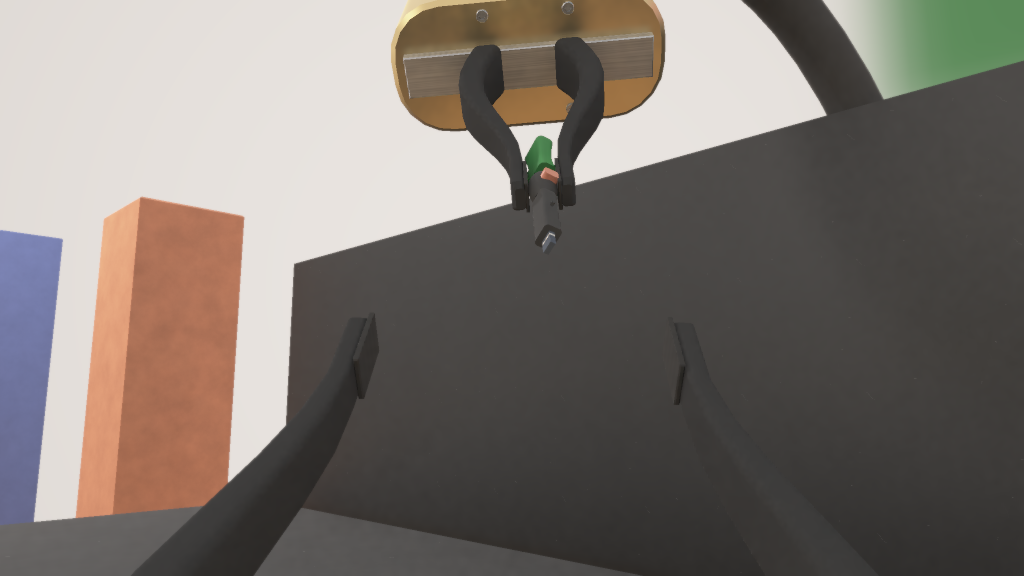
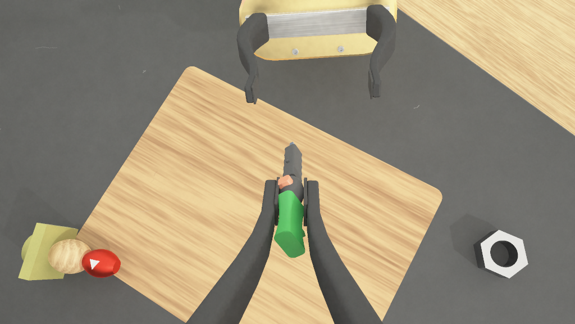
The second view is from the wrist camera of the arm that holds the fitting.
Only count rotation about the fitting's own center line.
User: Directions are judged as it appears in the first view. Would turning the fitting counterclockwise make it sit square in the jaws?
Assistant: Yes

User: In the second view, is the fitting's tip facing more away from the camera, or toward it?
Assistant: Away
